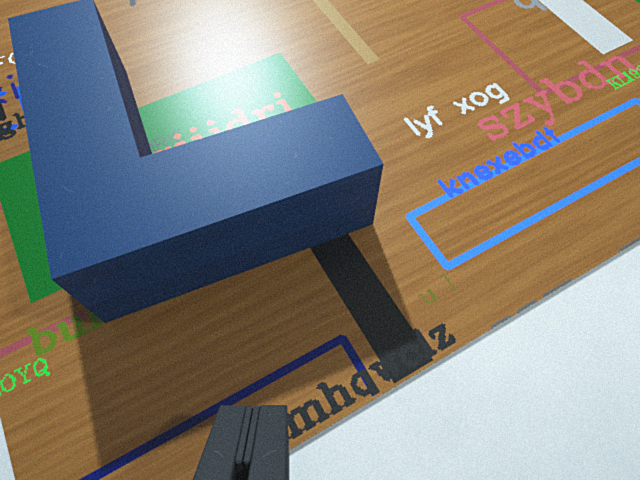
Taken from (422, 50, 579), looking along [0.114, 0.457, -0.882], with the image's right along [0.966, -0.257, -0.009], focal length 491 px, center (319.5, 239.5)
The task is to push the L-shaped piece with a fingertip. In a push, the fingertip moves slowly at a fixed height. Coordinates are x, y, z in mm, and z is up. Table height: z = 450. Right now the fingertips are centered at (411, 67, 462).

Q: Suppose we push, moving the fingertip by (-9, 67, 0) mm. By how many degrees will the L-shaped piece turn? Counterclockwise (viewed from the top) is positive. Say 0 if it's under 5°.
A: 0
